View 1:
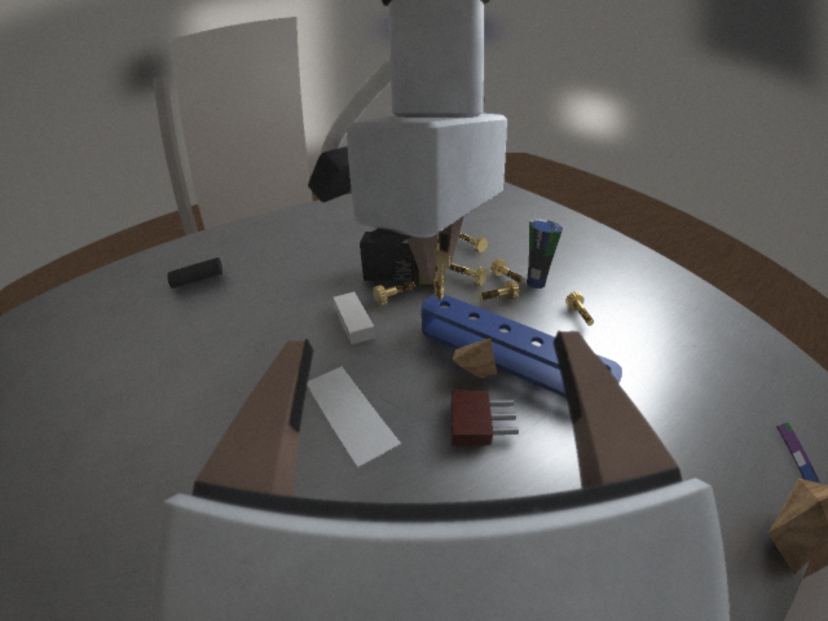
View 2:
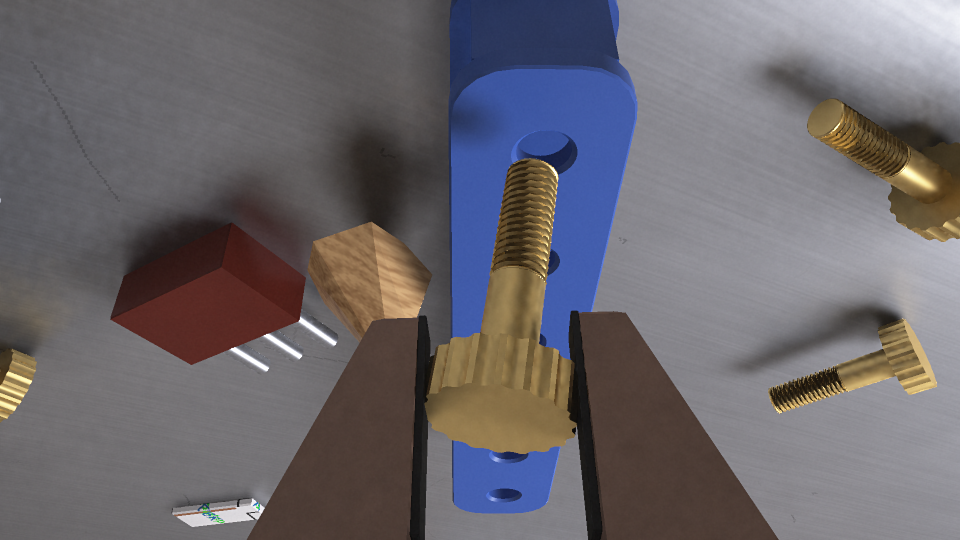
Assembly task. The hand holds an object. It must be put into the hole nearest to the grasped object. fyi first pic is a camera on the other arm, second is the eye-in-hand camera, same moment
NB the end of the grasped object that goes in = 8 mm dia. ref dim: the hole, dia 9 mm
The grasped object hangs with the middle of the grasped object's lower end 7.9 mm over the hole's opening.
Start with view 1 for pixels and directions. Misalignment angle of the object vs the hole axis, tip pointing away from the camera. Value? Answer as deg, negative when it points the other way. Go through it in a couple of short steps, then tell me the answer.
Tip at (439, 296)
30 mm back along its center line: (438, 268)
If it were straight, that would be at (440, 264)
The difference has a component of 2.8 px toward the camera
At about 0.61 px/mm, that's 2.8 / 0.61 = 4.6 mm
Its back end leans asin(4.6 / 30) = 9° that way, so its tip points away from the camera
=> 9

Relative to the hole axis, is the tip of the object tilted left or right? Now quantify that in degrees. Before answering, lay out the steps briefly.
Tip at (439, 296)
30 mm back along its center line: (438, 268)
If it were straight, that would be at (440, 264)
The difference has a component of 1.8 px left
At about 1.29 px/mm, that's 1.8 / 1.29 = 1.4 mm
Its back end leans asin(1.4 / 30) = 3° that way, so its tip points right
=> 3 deg right

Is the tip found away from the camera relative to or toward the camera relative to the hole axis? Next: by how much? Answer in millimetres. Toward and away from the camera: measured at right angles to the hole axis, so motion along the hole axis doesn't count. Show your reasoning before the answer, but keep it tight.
View 1: tip at (439, 296), hole at (444, 304)
View 2: tip at (532, 174), hole at (544, 154)
Let g be the gap along the axis, d the offset away from view 1's camera, and s the offset to the right in view 1
s ≈ -4.3 mm
In view 1 it looks 6.3 mm out along the axis: 0.82 g + 0.57 d + 0.01 s = 6.3
In view 2 it looks -2.0 mm across the axis (right is positive): 0.92 d + 0.4 s = -2.0
Solving: g = 7.9 mm, d = -0.3 mm
=> 0.3 mm toward
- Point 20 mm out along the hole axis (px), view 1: (444, 284)
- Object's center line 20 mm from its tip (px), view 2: (517, 283)
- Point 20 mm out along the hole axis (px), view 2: (553, 252)
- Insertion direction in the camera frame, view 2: [-0.01, -0.79, 0.62]
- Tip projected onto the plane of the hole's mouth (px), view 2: (529, 138)
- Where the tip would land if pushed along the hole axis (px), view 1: (439, 304)

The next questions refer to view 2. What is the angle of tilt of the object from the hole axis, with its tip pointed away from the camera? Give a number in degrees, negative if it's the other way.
-1
